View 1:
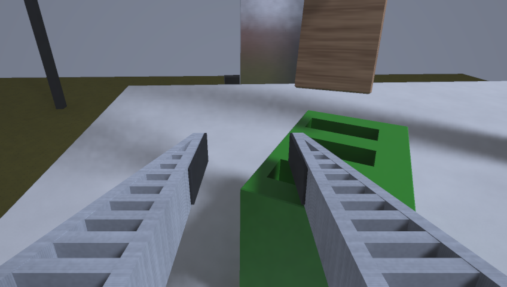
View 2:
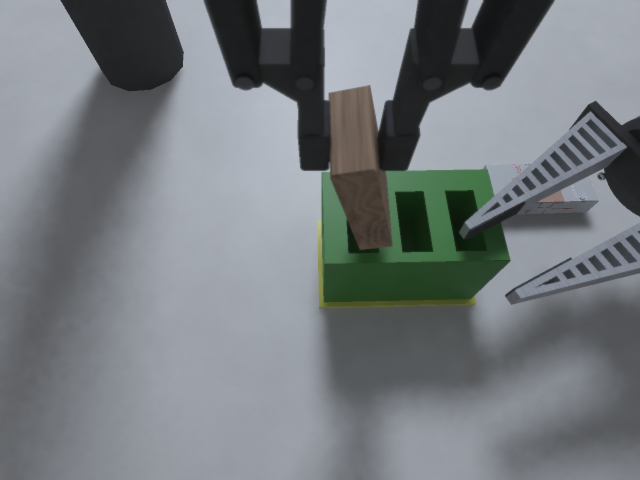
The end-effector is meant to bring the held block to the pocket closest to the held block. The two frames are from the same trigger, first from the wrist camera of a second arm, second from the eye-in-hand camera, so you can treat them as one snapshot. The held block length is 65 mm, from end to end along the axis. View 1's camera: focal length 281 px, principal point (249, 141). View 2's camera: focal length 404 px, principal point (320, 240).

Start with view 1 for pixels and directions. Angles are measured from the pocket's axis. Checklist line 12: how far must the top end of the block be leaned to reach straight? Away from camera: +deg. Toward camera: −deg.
-14°
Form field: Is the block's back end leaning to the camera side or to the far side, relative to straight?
The back end leans 14° to the far side.
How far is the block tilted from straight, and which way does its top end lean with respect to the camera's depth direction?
14 degrees, top end away from the camera
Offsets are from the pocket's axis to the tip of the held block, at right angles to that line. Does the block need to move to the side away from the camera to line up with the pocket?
Yes
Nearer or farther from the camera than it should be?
nearer
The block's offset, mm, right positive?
-8 mm
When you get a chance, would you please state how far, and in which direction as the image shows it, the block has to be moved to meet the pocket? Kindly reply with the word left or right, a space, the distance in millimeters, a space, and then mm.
right 8 mm
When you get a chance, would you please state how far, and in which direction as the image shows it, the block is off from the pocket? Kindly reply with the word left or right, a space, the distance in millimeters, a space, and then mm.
left 8 mm
